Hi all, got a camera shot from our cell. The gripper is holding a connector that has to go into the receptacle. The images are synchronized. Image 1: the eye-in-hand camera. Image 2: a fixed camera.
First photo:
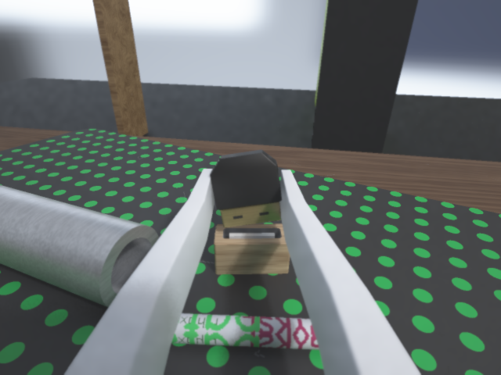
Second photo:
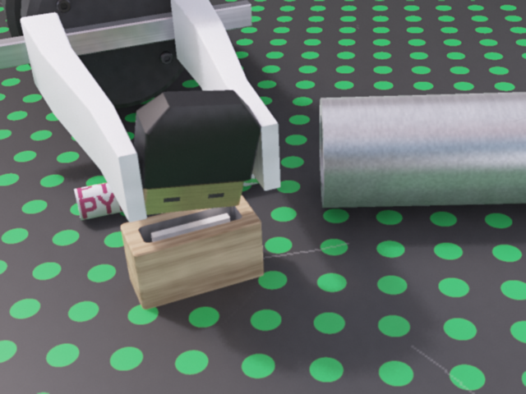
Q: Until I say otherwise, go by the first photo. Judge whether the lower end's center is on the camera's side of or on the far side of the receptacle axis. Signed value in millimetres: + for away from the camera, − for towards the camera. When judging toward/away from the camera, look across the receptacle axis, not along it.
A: 0.2
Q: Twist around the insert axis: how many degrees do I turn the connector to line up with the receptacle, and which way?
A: 2°, counterclockwise
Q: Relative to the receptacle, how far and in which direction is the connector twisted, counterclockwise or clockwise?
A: It's twisted 2° clockwise.
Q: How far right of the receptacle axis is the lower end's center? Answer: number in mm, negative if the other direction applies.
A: 0.0
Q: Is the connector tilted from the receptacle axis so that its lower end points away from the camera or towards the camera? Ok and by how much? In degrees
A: Towards, 9°
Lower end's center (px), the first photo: (252, 220)
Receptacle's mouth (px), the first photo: (252, 233)
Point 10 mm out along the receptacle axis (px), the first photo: (252, 215)
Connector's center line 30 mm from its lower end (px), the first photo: (242, 158)
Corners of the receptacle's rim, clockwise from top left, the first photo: (223, 228), (279, 227), (282, 238), (222, 238)
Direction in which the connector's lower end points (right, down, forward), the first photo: [0.15, 0.94, 0.31]
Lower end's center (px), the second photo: (188, 201)
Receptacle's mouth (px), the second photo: (190, 222)
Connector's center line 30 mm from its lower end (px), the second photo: (201, 105)
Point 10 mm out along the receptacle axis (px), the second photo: (186, 191)
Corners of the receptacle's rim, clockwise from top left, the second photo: (136, 227), (233, 202), (243, 218), (144, 244)
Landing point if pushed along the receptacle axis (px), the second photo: (190, 223)
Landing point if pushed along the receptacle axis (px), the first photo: (252, 232)
